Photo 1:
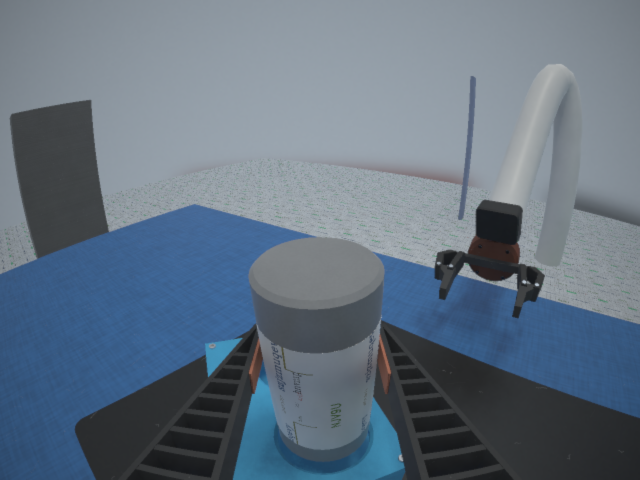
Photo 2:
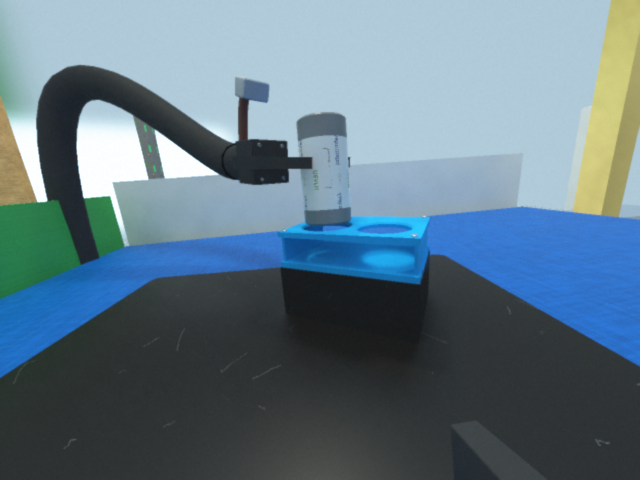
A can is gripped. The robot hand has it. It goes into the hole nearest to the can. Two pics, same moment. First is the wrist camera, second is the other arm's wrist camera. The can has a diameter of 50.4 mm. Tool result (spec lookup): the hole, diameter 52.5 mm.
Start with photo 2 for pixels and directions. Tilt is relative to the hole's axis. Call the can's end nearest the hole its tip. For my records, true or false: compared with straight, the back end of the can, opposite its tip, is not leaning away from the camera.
False
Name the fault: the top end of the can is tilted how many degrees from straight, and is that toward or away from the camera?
3.4 degrees away from the camera
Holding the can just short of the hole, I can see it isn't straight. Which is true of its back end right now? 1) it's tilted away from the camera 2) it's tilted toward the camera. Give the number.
1
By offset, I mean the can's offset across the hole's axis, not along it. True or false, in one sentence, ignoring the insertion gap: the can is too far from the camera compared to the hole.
False, it is not too far from the camera.
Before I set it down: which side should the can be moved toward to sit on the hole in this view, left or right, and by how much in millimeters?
Left, 2.0 millimeters
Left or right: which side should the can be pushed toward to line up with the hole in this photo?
left
